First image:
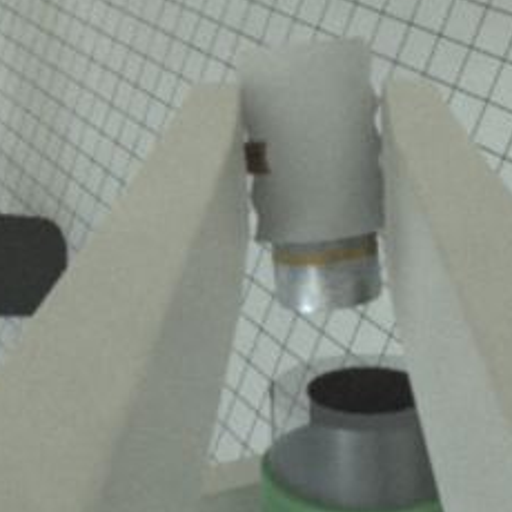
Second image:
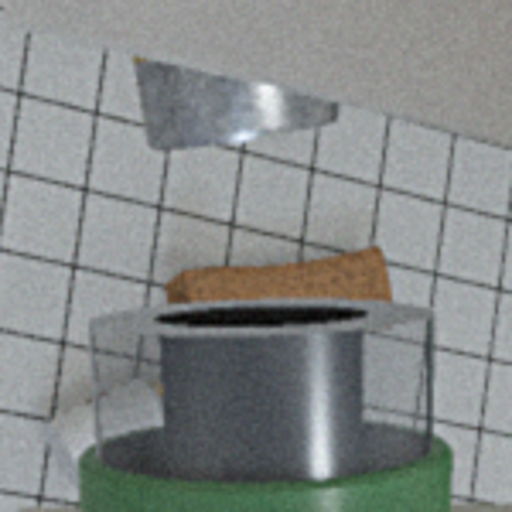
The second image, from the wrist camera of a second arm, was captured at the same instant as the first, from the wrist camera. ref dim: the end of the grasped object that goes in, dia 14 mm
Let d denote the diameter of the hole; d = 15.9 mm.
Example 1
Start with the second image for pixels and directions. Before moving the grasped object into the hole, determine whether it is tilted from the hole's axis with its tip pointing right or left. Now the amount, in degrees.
Right, 7°
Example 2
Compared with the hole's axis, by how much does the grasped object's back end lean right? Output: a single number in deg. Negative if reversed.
-7
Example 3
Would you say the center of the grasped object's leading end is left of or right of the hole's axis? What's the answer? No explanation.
Left
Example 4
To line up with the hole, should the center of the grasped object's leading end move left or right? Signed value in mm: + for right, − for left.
0.9
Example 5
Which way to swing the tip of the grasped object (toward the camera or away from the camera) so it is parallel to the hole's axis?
Toward
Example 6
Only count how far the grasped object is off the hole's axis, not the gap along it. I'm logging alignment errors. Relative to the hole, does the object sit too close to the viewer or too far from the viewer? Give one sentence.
It sits too close to the viewer.
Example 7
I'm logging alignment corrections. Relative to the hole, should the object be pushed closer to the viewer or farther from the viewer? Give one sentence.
It should be pushed farther from the viewer.
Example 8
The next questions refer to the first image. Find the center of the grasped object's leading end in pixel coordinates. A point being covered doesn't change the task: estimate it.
(330, 299)
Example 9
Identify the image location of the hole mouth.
(367, 388)
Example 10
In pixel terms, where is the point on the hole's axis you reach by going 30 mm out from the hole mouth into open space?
(365, 171)
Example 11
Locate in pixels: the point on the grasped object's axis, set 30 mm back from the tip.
(304, 72)
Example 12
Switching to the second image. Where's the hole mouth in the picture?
(260, 315)
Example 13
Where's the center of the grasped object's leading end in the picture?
(244, 136)
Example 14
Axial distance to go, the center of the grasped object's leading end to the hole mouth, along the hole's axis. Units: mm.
13.2 mm
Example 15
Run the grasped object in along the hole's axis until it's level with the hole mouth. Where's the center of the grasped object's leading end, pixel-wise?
(249, 322)
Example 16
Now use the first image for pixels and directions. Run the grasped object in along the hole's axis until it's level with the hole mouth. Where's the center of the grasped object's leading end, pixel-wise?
(331, 393)
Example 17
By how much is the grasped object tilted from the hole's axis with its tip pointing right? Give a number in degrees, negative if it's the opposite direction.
6
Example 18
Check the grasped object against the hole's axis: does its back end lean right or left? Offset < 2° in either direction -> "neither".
Left
